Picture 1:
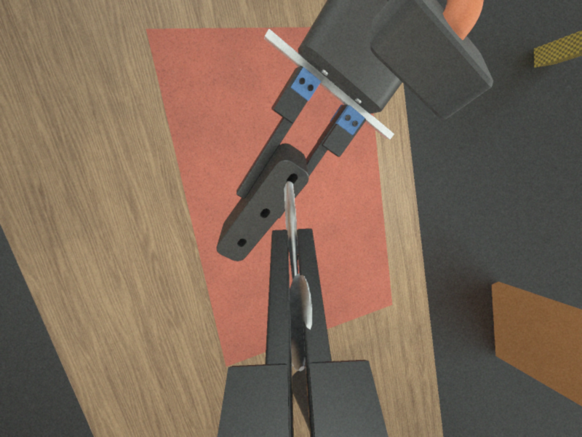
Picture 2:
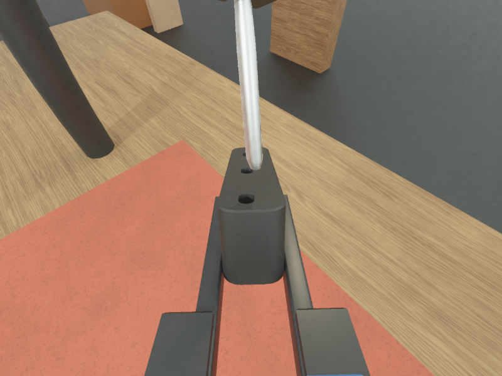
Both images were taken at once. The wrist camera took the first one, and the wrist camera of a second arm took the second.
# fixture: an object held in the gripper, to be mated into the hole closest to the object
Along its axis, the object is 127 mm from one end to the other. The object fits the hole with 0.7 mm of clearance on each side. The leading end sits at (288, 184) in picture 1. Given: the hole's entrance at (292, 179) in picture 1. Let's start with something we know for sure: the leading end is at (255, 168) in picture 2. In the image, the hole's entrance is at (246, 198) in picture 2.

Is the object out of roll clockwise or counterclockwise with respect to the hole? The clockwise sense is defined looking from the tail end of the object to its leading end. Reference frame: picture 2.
Counterclockwise
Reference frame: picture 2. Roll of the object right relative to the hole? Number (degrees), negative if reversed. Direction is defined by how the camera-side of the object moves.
18
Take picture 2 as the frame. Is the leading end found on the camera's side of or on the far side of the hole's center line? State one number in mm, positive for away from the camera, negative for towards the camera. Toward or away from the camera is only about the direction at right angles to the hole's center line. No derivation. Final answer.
-0.3
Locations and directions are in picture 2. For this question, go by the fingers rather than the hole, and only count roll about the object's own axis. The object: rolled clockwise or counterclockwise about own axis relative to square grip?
Clockwise
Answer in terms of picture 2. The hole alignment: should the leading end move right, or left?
Left
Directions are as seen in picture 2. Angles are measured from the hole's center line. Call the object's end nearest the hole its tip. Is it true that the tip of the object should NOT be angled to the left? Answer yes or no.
no
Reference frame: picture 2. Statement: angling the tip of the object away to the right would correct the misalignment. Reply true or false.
false
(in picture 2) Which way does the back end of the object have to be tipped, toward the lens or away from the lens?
Toward the lens
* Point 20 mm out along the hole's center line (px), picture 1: (293, 192)
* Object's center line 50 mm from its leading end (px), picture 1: (291, 230)
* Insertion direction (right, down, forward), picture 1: [-0.03, -0.57, 0.82]
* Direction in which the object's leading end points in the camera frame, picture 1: [-0.05, -0.62, 0.78]
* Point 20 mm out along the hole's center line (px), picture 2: (244, 152)
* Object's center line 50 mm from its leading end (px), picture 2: (244, 22)
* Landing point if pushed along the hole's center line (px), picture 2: (255, 198)
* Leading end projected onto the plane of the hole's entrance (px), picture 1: (288, 176)
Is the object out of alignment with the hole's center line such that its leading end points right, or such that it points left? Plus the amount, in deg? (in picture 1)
Left, 1°
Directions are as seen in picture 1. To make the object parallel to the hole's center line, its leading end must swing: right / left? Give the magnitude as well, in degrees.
Right, 1°
